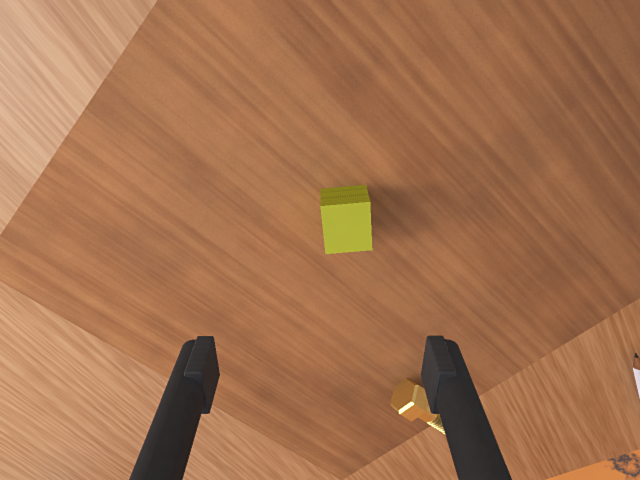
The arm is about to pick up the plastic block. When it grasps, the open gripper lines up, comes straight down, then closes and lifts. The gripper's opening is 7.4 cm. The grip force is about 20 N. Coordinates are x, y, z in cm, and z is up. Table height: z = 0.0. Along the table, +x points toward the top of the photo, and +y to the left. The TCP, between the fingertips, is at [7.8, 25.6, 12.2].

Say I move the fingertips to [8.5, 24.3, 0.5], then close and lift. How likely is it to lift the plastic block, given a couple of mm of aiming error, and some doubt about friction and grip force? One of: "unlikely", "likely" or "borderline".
likely

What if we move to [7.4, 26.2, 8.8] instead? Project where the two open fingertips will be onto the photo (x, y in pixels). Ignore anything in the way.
[220, 306] and [392, 306]

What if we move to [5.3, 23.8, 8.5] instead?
[278, 337] and [438, 337]

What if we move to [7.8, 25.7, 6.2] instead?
[240, 265] and [394, 265]

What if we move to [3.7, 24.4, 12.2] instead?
[260, 429] and [442, 429]

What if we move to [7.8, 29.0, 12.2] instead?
[122, 355] and [328, 355]

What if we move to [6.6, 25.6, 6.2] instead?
[245, 285] and [394, 285]

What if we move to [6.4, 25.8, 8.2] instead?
[235, 314] and [397, 314]
